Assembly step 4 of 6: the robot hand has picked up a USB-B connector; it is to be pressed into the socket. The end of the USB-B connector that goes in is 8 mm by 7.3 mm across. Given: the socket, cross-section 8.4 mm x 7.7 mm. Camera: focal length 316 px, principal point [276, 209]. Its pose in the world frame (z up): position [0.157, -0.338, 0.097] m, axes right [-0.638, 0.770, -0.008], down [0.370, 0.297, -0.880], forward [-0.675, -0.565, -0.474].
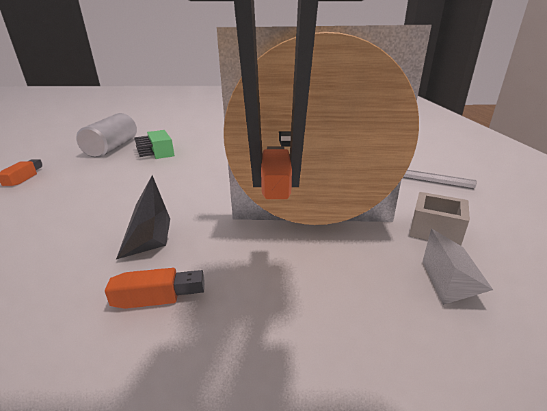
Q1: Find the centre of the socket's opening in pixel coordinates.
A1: [287, 138]

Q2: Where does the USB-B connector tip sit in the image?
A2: [275, 153]

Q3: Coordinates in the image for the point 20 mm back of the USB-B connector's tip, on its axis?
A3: [276, 168]

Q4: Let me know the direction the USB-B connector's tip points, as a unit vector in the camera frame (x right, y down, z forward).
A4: [-0.01, -0.46, 0.89]

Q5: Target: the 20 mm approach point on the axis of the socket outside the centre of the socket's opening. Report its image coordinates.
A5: [286, 151]

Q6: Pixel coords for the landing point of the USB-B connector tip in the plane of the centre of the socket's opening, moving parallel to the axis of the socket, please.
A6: [276, 146]

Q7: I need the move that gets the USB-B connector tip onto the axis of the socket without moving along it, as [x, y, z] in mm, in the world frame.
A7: [-3.2, 4.3, 3.8]

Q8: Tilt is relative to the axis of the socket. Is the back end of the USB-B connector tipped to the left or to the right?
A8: right

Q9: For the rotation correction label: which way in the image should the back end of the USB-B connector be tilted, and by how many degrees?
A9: Left, 3°

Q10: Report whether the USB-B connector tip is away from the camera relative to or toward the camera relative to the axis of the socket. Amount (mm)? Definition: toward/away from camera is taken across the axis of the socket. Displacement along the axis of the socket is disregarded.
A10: 4.3 mm away

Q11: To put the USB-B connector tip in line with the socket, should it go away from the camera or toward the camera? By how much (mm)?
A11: 4.3 mm toward

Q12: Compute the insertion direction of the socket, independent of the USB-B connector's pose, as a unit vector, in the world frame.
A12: [-0.80, -0.60, 0.00]

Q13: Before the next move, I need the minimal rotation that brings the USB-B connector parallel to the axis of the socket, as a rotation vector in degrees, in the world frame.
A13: [0, 1, -3]

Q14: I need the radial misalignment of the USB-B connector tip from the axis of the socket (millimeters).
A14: 6.6
